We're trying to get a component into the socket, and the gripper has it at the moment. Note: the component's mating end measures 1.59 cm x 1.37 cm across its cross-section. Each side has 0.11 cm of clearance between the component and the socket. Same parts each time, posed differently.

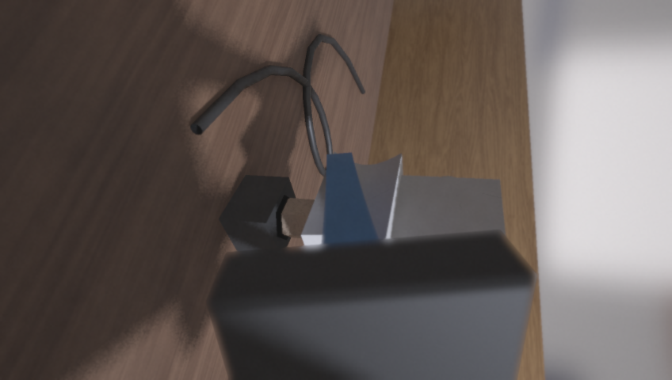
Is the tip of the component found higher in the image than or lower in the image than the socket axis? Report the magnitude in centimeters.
higher, 0.01 cm
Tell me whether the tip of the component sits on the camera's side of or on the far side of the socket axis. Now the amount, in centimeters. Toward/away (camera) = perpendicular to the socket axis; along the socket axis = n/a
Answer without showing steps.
0.00 cm
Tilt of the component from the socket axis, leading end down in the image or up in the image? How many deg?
0°
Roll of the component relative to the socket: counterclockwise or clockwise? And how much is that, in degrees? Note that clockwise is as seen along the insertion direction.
0°
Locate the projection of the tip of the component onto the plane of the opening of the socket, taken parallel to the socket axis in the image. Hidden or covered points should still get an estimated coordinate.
(285, 217)
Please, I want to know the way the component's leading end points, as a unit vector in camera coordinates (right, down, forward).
[-0.96, -0.05, 0.29]
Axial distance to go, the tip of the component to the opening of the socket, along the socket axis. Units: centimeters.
0.15 cm

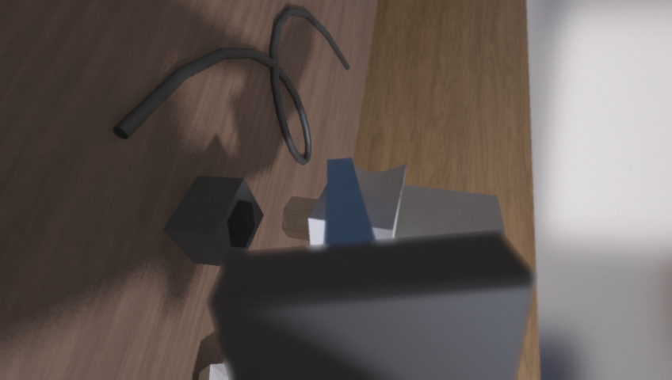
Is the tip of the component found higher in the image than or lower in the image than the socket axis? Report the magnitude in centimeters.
higher, 0.41 cm
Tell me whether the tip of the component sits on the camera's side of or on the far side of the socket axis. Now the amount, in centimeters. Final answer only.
far side, 1.62 cm
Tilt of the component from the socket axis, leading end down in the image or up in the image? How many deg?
up, 3°
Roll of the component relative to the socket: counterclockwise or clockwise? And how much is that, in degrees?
clockwise, 17°
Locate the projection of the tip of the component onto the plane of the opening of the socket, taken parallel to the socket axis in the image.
(265, 214)
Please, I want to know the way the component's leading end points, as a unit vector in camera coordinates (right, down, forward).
[-0.97, -0.11, 0.23]
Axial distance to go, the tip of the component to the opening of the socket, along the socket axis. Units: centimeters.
1.00 cm
